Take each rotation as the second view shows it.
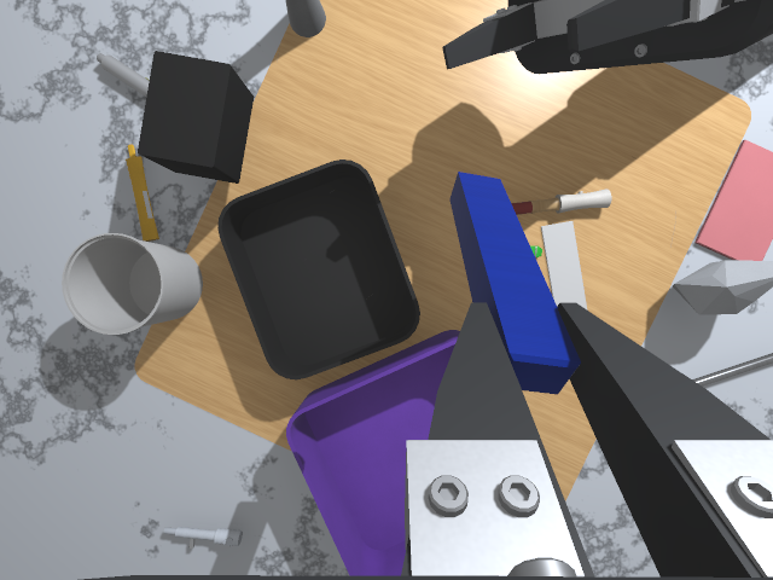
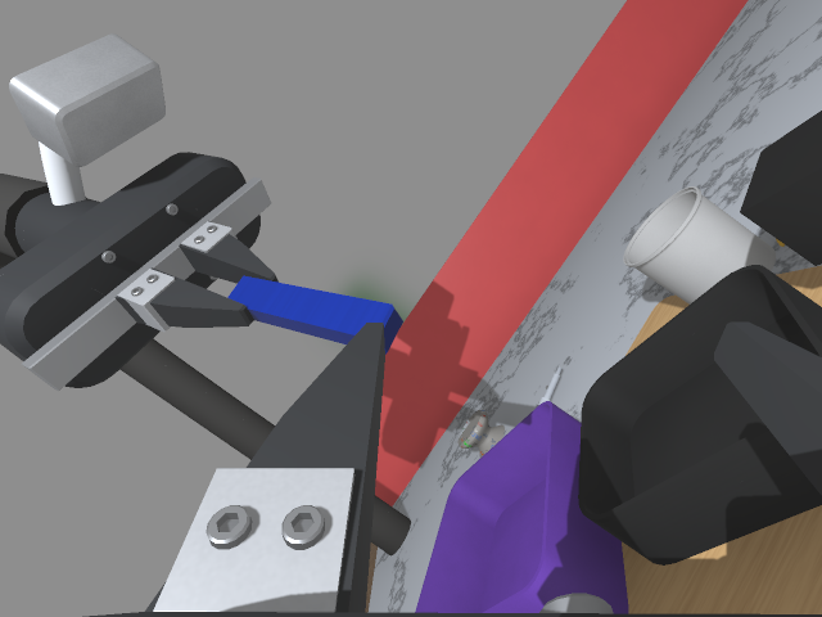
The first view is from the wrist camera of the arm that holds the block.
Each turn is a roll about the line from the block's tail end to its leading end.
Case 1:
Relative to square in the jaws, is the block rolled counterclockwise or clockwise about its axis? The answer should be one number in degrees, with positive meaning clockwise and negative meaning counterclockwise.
-11
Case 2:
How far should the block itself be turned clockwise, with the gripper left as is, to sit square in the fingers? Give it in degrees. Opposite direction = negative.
11
